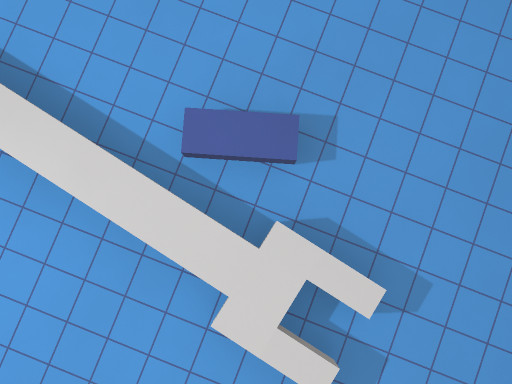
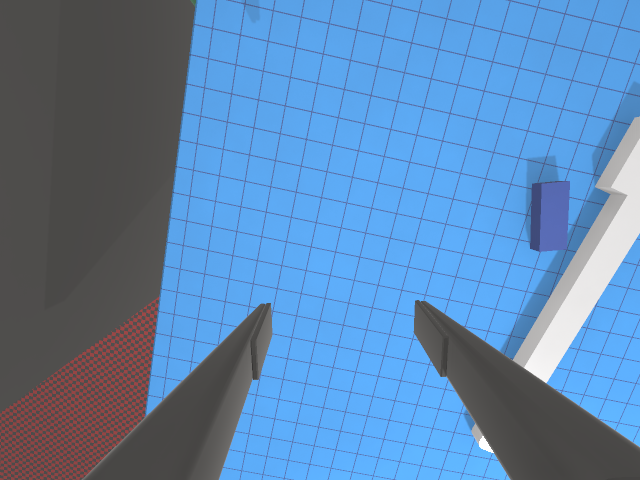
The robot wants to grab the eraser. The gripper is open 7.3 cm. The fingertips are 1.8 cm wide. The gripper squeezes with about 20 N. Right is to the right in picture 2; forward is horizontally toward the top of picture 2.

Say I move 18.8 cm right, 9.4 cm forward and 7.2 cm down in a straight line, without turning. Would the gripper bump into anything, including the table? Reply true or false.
false
